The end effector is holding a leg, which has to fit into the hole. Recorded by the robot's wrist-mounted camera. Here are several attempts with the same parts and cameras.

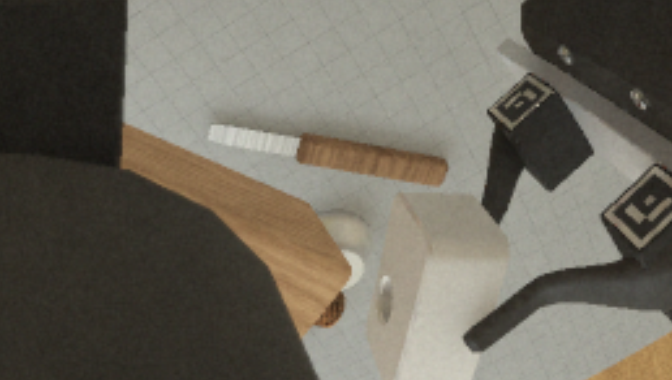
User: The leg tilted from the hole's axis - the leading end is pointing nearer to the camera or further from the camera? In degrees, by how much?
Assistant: Further, 24°
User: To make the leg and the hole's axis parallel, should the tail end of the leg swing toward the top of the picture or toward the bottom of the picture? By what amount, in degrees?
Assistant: Down, 19°
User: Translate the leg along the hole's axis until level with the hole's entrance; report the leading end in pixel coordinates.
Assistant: [390, 310]

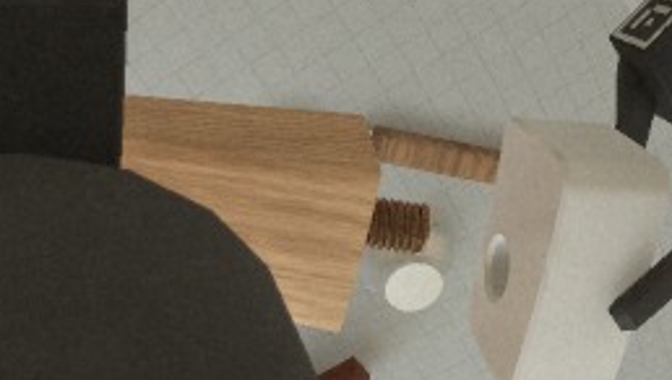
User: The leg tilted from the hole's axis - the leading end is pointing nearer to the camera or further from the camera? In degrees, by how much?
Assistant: Nearer, 1°
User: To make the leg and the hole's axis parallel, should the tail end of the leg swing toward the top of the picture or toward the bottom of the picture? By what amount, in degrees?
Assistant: Down, 5°
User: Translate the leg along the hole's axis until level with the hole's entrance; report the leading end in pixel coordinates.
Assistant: [478, 232]

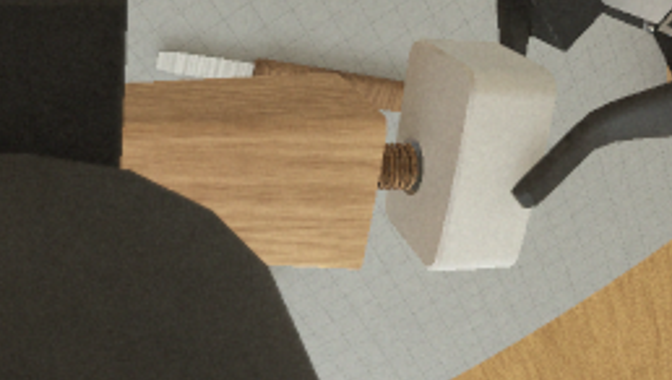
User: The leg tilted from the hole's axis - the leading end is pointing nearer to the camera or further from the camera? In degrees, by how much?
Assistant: 0°
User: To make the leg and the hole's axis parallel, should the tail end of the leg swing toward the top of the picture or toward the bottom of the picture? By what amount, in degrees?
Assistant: 0°
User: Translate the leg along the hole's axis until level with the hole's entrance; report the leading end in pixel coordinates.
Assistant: [410, 166]

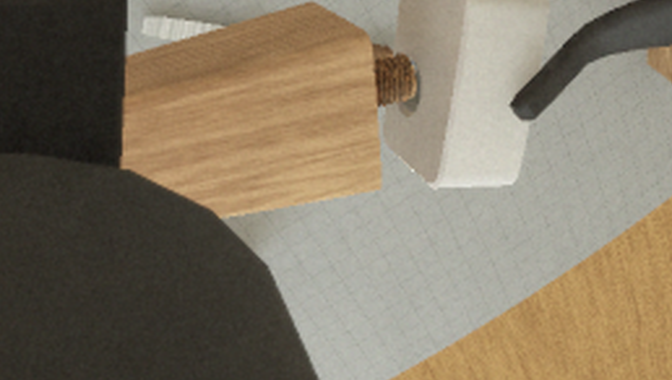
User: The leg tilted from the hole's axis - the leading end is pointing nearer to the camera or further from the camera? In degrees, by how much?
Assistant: Nearer, 3°
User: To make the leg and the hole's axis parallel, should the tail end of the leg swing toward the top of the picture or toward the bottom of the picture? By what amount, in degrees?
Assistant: Up, 13°
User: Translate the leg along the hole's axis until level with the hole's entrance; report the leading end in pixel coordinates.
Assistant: [416, 76]

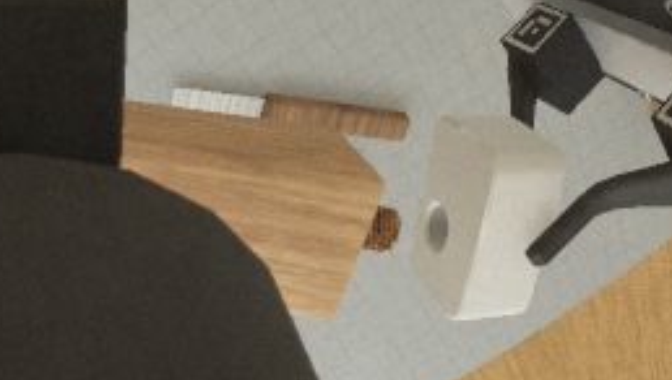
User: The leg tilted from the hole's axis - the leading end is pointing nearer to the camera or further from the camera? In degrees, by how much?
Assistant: Further, 4°
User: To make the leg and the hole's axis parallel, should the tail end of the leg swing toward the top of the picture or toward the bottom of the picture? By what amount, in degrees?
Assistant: Down, 11°
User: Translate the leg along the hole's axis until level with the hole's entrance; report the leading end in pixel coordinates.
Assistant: [460, 226]

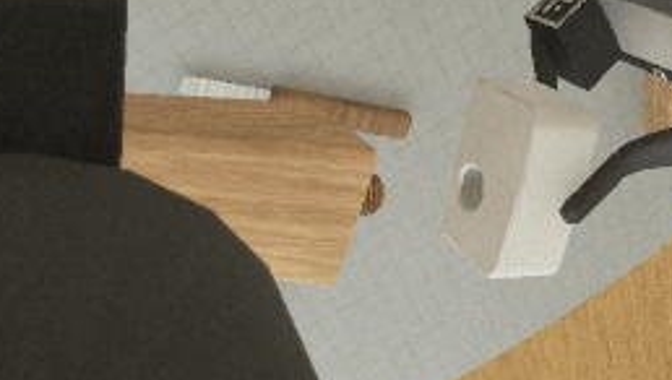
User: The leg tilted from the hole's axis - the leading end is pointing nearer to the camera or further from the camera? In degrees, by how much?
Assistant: Further, 9°
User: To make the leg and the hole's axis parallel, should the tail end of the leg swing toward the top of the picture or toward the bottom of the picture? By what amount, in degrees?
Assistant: Down, 3°
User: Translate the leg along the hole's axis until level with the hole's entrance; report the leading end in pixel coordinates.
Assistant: [469, 195]

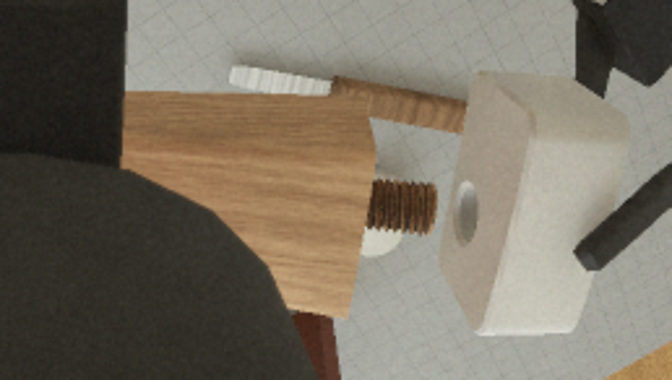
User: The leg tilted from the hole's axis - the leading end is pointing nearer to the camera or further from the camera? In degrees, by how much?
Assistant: Nearer, 8°
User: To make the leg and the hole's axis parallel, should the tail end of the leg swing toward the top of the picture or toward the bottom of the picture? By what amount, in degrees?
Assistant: Down, 3°
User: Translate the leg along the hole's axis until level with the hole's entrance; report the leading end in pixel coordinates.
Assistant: [469, 210]

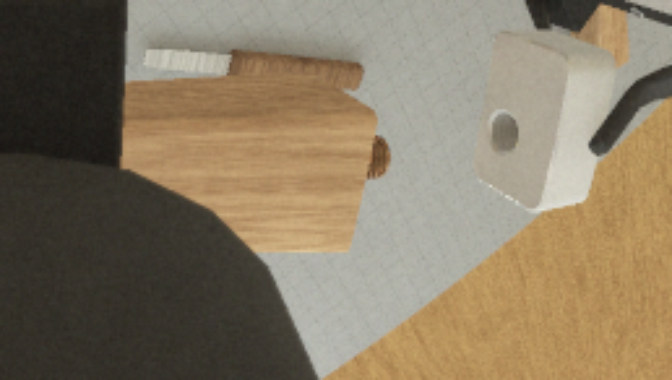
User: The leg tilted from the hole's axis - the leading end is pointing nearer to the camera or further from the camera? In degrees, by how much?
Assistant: Nearer, 1°
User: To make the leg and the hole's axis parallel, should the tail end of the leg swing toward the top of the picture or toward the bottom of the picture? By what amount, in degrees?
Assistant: Down, 4°
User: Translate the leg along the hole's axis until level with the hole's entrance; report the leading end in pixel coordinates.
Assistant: [514, 140]
